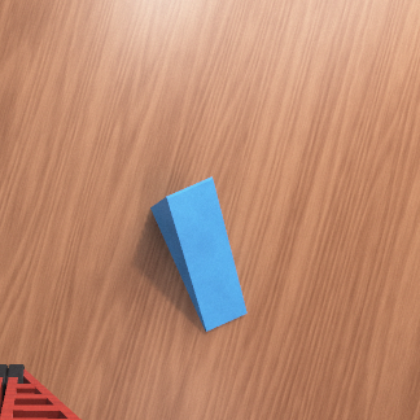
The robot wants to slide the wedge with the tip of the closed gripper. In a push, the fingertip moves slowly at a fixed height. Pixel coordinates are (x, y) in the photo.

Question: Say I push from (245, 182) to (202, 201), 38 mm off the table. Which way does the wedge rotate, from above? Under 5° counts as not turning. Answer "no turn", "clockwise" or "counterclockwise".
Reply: counterclockwise
